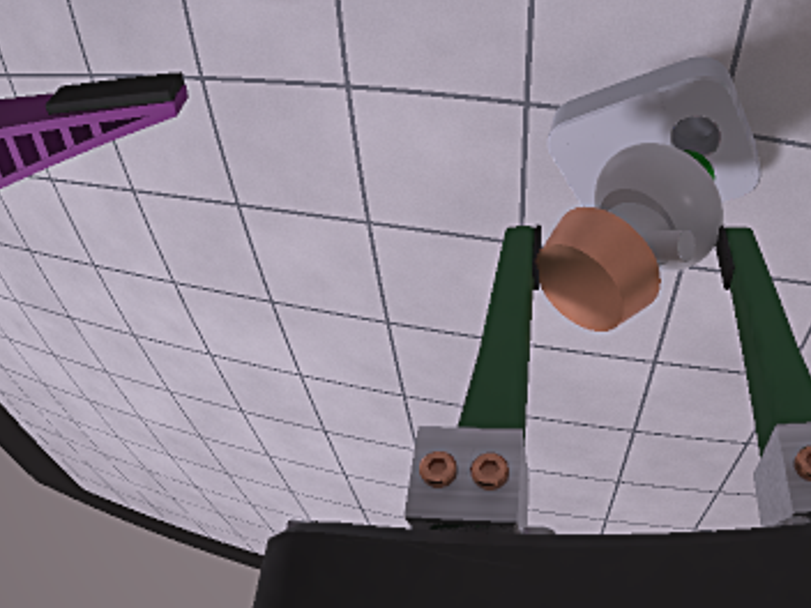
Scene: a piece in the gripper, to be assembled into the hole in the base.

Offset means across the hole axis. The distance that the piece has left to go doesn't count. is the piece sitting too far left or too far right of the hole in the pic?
too far left
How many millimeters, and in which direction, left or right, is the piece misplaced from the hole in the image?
1 mm, left
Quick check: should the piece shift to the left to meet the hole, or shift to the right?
It should shift to the right.
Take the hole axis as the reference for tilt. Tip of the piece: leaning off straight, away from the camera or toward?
Away
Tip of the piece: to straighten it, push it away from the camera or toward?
Toward
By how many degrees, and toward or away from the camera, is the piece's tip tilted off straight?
6 degrees, away from the camera.
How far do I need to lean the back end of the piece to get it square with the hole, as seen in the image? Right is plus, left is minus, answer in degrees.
28°
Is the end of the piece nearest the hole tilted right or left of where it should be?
right
